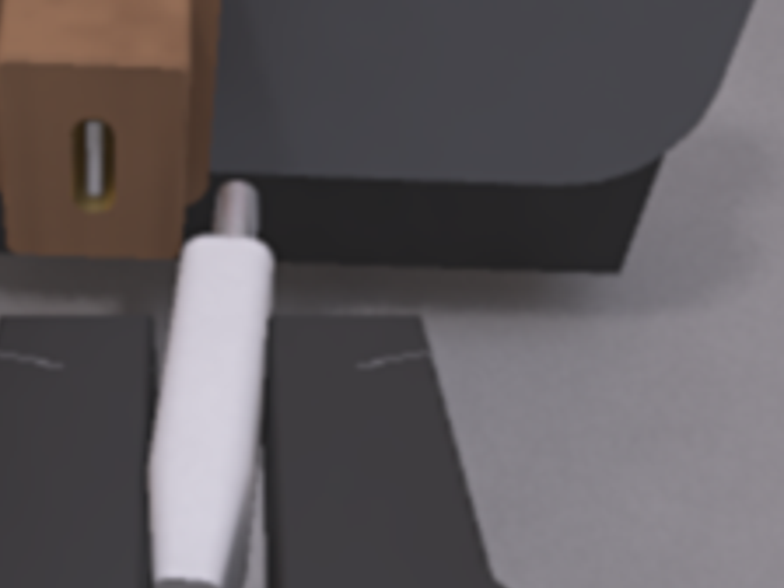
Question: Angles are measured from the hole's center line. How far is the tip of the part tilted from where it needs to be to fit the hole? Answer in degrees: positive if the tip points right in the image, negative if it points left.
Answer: +6°
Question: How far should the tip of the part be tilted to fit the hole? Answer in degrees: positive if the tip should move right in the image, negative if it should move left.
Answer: -6°
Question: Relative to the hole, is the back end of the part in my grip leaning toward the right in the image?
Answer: No
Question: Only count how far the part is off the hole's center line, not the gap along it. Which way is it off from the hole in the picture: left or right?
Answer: Right
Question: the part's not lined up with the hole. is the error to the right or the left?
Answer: to the right
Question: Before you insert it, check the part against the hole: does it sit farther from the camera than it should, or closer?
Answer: Closer
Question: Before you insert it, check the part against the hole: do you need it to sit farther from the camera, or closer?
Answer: Farther
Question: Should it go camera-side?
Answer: No.
